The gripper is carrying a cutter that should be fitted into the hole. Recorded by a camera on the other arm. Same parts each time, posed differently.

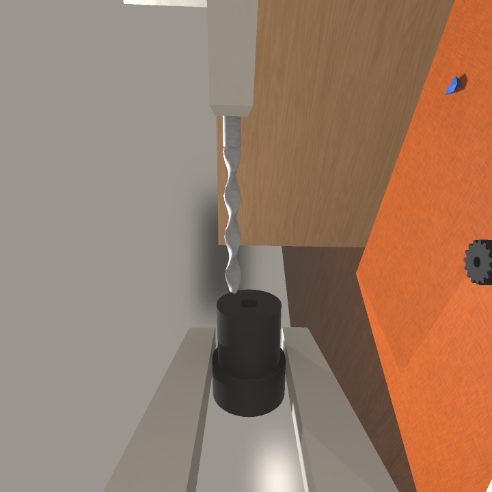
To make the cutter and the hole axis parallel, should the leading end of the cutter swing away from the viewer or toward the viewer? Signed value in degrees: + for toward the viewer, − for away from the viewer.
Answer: -2
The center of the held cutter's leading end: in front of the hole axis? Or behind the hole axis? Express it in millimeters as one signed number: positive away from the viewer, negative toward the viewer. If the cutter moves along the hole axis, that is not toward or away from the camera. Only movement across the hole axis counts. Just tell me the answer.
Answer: -6
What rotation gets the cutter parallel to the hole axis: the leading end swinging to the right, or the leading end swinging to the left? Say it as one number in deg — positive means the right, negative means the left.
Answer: 0
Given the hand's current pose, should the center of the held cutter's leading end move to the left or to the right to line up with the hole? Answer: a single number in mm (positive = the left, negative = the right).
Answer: -3
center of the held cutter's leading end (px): (233, 290)
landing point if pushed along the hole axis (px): (233, 316)
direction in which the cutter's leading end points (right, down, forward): [0.00, 0.95, 0.30]

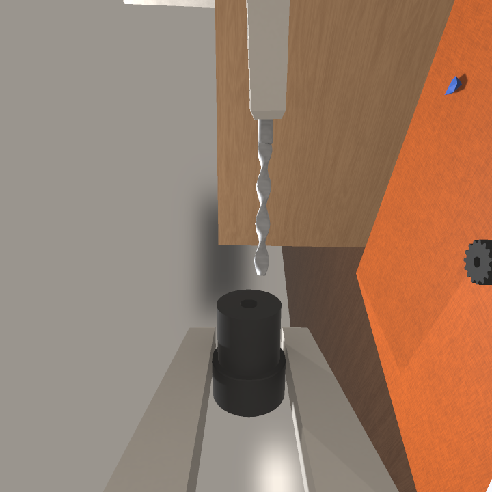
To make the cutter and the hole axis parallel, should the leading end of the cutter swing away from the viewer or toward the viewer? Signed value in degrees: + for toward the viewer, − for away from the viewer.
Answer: -19
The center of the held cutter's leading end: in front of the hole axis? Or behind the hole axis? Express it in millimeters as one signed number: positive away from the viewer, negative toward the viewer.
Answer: 0
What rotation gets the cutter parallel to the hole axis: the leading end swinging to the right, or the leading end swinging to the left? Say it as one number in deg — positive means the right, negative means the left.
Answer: 1
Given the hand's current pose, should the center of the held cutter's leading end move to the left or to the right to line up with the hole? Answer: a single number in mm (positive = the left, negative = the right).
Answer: 3
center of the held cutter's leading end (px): (261, 275)
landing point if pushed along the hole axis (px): (260, 304)
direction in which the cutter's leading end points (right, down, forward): [-0.03, 1.00, 0.00]

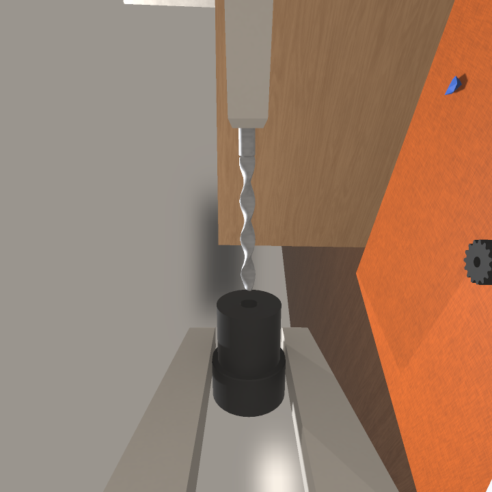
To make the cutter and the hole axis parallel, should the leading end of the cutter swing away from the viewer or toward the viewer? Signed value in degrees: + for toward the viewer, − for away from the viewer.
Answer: 0
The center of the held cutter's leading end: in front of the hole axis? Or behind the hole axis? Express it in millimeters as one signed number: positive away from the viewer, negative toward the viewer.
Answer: 0
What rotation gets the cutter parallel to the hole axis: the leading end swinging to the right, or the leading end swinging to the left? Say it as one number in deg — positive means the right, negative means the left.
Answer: -1
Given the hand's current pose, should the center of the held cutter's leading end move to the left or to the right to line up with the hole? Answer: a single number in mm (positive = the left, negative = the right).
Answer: 0
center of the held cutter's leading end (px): (248, 287)
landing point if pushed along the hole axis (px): (248, 303)
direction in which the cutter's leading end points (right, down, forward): [0.01, 0.94, 0.33]

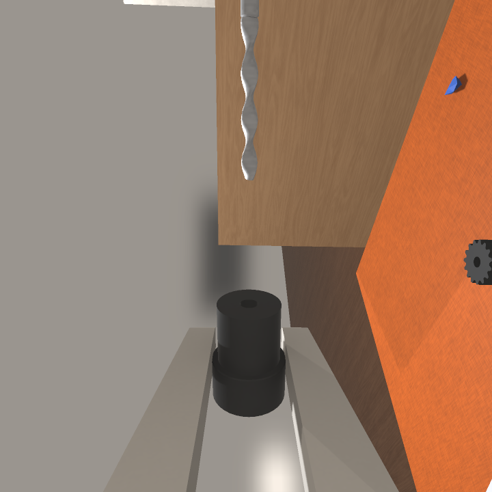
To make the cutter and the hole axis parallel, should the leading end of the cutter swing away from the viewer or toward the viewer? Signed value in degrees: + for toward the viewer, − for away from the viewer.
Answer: 0
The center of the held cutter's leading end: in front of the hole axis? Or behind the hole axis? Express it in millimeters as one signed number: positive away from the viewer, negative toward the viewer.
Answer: 0
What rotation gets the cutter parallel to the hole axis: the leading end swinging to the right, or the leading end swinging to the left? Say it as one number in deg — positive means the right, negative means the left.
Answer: 0
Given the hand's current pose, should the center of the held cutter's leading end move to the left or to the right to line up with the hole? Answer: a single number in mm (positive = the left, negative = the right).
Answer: 0
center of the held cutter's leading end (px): (249, 179)
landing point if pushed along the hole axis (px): (248, 303)
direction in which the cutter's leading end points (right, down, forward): [0.00, 0.94, 0.33]

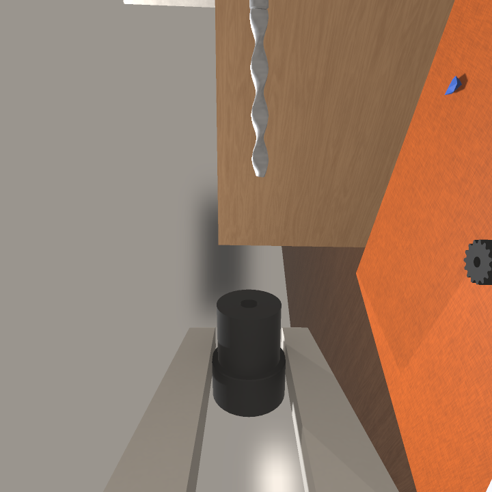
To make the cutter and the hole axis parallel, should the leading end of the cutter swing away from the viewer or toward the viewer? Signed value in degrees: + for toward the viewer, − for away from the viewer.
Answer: 1
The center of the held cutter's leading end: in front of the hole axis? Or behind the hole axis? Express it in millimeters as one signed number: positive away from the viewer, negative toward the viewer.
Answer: -1
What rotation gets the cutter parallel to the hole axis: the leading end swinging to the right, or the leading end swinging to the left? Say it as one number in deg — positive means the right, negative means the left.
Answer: -1
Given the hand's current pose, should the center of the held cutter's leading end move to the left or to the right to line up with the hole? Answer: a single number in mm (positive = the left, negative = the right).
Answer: 2
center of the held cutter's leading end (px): (260, 175)
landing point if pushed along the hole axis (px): (258, 306)
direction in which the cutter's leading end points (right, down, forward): [0.02, 0.94, 0.35]

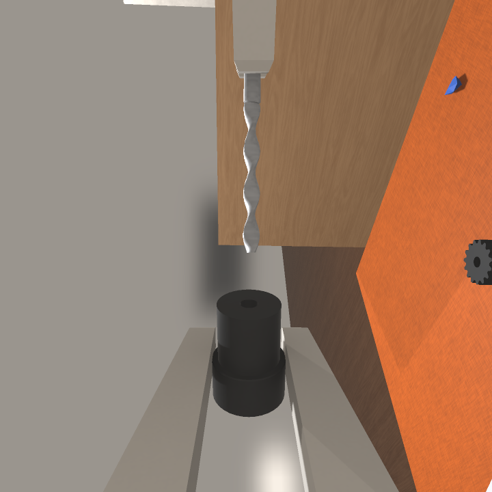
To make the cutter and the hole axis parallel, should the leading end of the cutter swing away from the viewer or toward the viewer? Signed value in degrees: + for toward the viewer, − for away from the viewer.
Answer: -19
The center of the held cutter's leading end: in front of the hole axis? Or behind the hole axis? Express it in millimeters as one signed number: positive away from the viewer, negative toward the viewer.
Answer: -8
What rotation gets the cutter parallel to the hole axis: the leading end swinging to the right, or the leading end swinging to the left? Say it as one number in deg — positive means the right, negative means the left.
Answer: 0
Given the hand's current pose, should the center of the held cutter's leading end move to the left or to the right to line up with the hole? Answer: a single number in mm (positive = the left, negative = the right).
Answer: 0
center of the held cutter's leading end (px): (251, 252)
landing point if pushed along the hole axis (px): (250, 322)
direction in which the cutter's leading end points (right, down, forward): [-0.01, 1.00, 0.00]
